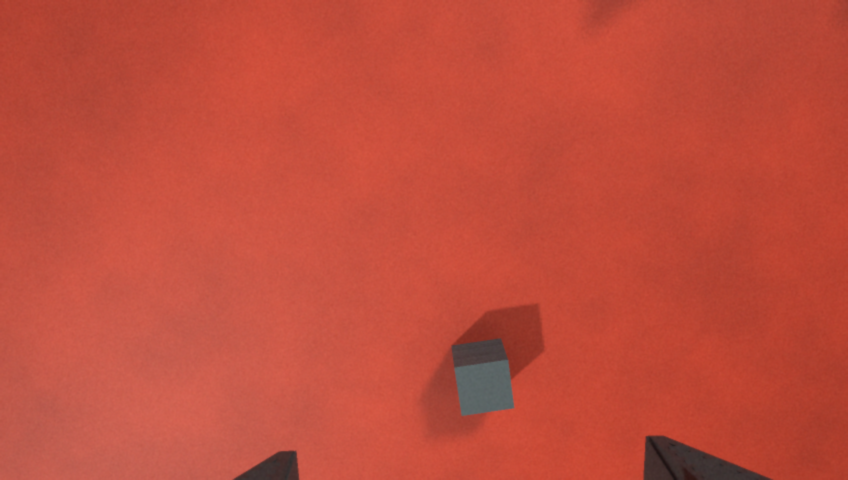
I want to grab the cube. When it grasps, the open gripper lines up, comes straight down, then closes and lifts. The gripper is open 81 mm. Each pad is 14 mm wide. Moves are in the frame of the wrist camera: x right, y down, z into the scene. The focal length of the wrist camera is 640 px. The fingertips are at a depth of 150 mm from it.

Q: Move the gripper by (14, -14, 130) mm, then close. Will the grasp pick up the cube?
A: Yes

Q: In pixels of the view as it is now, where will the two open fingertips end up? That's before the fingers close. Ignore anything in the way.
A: (389, 336) and (574, 328)

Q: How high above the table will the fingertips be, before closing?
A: 5 mm

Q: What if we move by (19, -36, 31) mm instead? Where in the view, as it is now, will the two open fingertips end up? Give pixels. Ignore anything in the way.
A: (387, 309) and (673, 298)

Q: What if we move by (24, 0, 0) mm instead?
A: (401, 476) and (746, 461)

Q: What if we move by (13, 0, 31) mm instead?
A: (366, 437) and (652, 425)

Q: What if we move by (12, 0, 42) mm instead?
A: (366, 424) and (634, 413)

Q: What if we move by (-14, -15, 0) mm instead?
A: (241, 413) and (585, 399)

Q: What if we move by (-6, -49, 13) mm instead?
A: (285, 267) and (603, 254)
